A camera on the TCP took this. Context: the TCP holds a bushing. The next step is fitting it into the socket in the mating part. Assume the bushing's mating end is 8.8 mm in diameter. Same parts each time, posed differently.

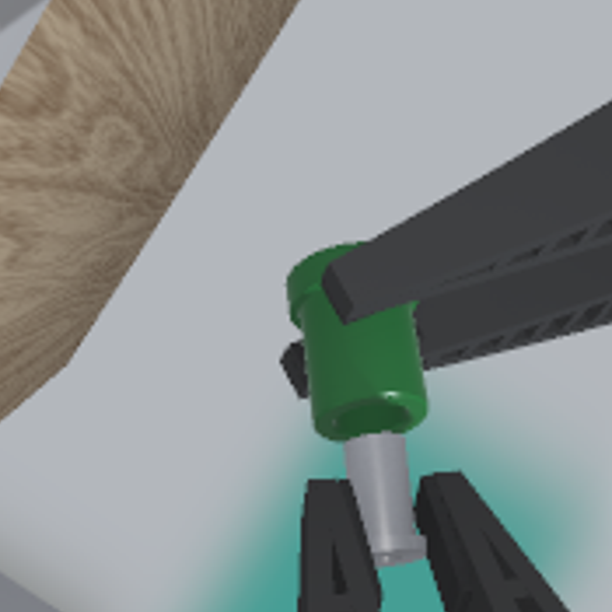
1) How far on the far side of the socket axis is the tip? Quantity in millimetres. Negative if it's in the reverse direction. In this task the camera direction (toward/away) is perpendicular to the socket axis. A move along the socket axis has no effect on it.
0.2
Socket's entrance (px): [371, 420]
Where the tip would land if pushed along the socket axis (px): [371, 421]
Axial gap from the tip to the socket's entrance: 3.3 mm

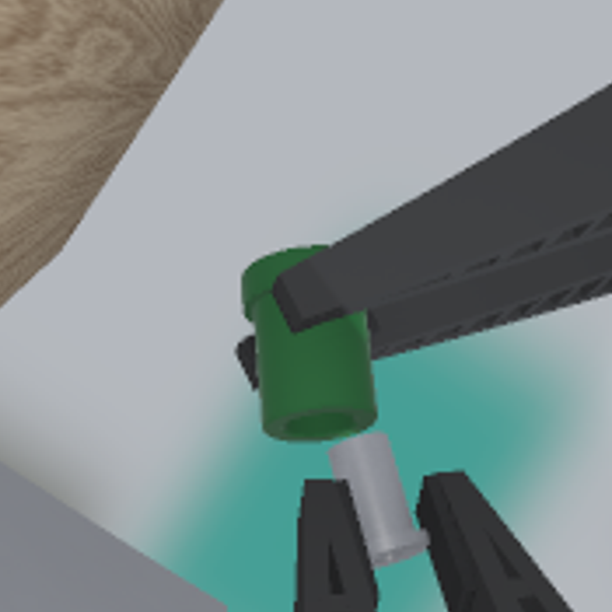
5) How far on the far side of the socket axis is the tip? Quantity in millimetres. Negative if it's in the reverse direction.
-1.3
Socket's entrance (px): [320, 425]
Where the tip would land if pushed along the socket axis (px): [354, 419]
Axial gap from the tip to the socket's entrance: 3.8 mm

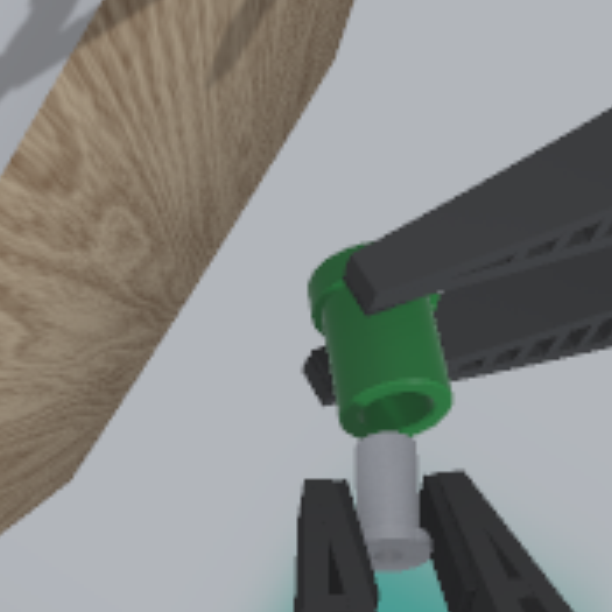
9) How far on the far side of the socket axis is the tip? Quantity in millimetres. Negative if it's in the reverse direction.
1.3
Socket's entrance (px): [396, 413]
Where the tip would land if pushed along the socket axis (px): [381, 421]
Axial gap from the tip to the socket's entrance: 4.3 mm

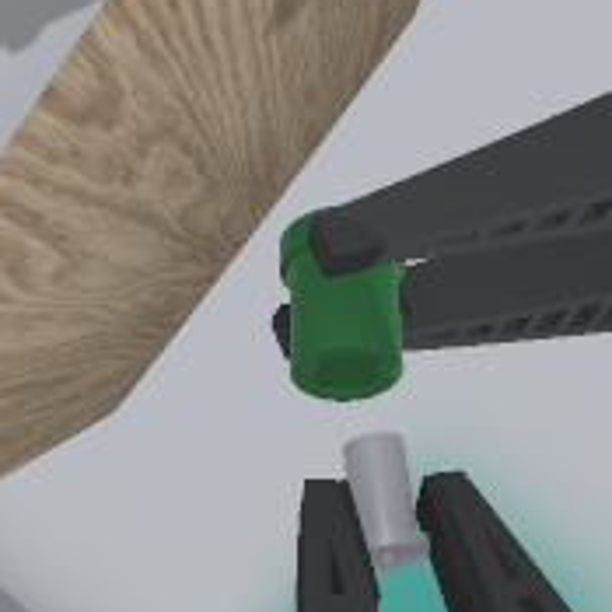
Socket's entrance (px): [346, 375]
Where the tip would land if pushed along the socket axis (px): [370, 374]
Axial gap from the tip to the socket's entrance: 11.6 mm
